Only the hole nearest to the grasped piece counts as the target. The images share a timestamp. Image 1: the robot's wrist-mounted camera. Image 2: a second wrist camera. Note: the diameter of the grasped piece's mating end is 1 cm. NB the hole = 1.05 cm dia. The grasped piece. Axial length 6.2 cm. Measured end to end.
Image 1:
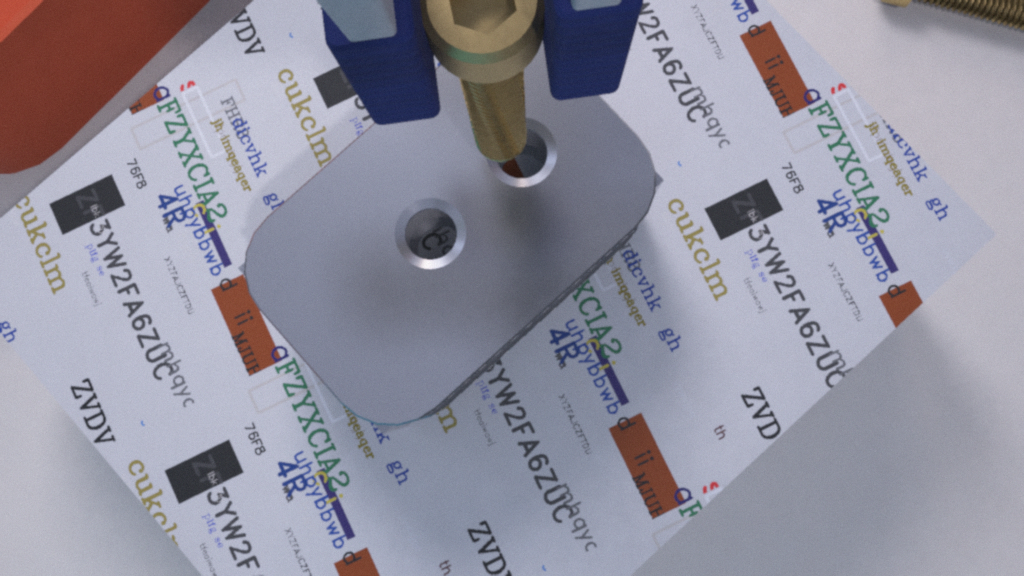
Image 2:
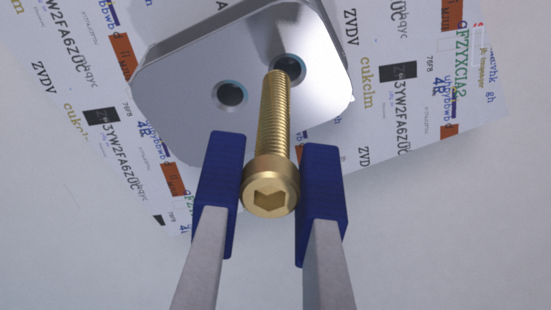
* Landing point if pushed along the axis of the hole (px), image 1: [502, 151]
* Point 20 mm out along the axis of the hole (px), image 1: [519, 123]
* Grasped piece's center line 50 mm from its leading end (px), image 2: [271, 168]
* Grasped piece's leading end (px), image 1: [500, 137]
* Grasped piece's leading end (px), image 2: [276, 81]
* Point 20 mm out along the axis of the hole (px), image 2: [286, 97]
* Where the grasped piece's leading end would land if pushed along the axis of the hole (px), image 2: [277, 68]
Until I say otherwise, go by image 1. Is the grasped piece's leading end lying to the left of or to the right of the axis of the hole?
Left
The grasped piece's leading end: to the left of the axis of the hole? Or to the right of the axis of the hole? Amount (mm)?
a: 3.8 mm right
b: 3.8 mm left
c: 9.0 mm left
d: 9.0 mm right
b
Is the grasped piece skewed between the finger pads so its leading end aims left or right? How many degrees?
0°
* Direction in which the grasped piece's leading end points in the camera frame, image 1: [0.02, 0.11, 0.99]
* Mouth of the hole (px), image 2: [287, 71]
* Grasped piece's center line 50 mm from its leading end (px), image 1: [486, 37]
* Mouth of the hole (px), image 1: [521, 152]
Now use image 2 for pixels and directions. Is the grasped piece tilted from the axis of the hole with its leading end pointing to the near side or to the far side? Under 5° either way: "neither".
neither
